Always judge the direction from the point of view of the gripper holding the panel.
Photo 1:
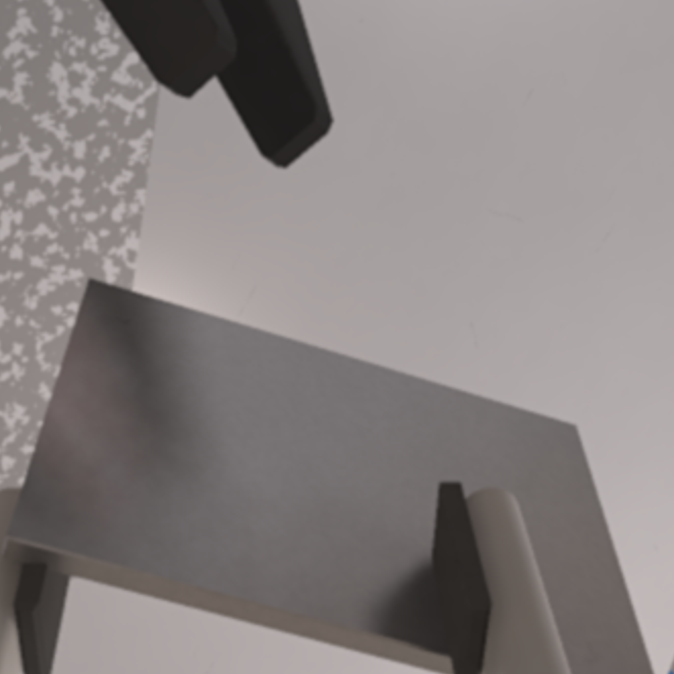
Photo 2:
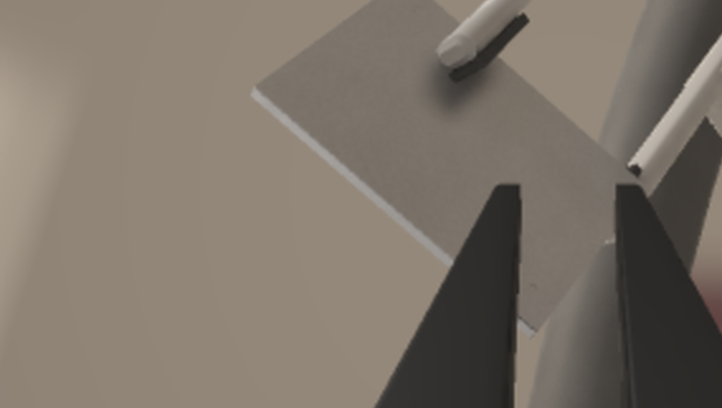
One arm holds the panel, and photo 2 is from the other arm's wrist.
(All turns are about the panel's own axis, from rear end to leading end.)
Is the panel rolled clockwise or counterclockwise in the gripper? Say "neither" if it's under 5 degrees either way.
clockwise

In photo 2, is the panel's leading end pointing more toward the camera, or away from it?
toward
